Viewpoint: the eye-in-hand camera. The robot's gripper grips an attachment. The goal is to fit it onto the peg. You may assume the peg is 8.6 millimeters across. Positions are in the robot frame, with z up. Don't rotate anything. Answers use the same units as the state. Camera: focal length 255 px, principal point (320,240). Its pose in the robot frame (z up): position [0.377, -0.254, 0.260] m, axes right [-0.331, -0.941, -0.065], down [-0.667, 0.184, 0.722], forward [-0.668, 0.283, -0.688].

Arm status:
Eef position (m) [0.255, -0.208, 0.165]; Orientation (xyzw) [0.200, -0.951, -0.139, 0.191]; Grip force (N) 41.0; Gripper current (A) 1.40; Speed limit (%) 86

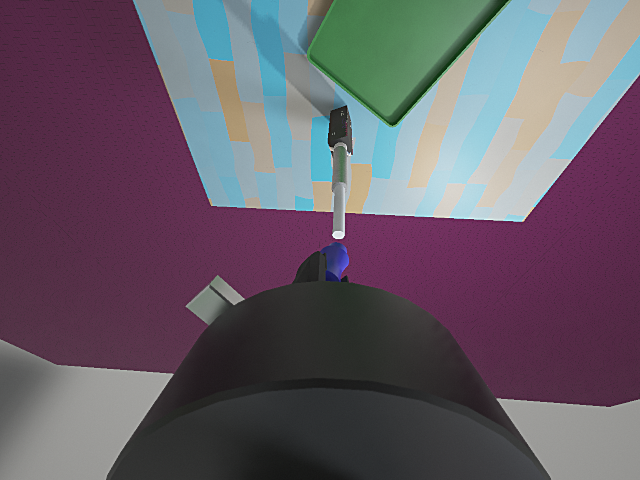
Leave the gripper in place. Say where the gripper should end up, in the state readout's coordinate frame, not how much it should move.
[0.255, -0.208, 0.165]

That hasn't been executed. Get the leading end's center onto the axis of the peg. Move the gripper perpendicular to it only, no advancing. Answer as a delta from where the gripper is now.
[0.002, -0.001, 0.000]

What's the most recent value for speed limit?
86%
